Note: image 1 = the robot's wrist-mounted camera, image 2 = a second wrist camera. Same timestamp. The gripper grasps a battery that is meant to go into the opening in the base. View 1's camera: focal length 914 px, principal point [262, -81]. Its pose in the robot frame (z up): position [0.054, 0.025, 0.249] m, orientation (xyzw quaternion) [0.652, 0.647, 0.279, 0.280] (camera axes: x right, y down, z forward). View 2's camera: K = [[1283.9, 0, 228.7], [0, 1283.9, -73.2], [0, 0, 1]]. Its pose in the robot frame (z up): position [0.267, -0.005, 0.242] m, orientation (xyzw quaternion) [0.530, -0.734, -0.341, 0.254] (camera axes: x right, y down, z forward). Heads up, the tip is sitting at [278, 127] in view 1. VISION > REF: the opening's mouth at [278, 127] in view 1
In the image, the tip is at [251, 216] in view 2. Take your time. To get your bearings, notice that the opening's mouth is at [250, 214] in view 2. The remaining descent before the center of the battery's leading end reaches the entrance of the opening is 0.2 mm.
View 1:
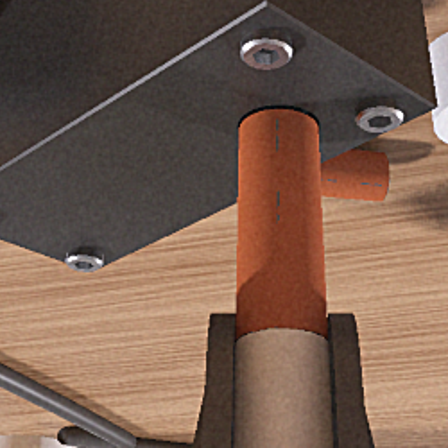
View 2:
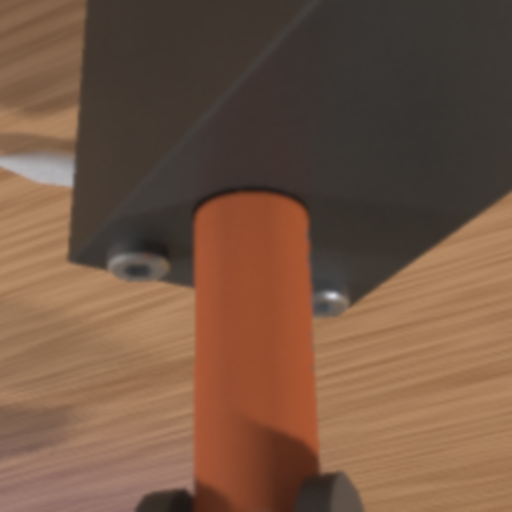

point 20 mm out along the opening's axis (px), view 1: [281, 276]
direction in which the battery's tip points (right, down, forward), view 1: [0.00, -0.73, 0.69]
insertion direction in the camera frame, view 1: [0.00, -0.73, 0.69]
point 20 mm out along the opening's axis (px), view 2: [255, 430]
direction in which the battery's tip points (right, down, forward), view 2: [-0.01, -0.77, 0.64]
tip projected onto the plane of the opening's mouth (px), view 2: [251, 214]
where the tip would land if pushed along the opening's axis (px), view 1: [278, 126]
